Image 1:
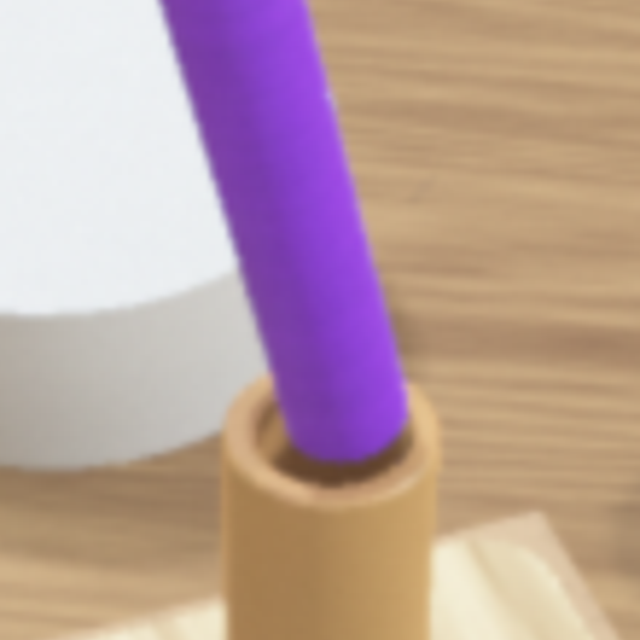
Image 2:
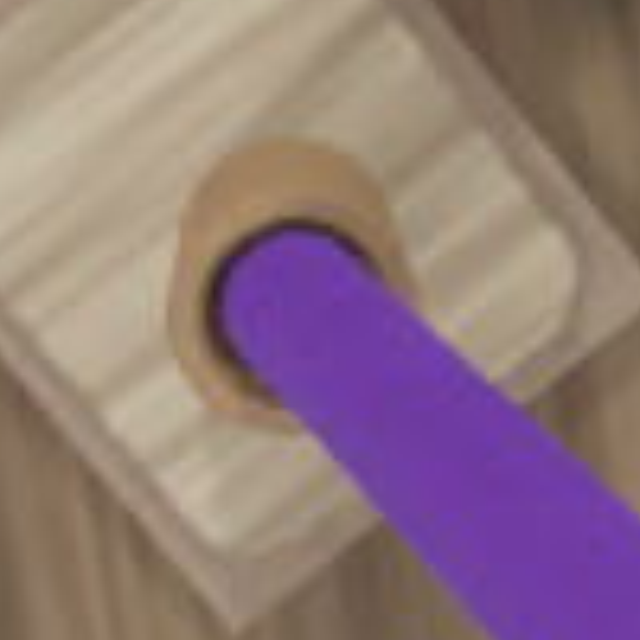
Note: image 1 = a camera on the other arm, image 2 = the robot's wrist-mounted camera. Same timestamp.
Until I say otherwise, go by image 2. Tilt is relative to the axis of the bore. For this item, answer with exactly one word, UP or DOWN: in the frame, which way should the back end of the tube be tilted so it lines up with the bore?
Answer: UP
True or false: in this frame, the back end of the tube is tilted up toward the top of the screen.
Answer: False
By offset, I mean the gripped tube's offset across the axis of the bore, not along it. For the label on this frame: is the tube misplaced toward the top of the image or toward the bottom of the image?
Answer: Top
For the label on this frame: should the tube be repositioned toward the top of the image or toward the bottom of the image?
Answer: Bottom
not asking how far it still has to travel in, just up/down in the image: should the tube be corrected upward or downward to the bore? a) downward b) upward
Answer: a
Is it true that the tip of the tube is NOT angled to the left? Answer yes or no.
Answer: no
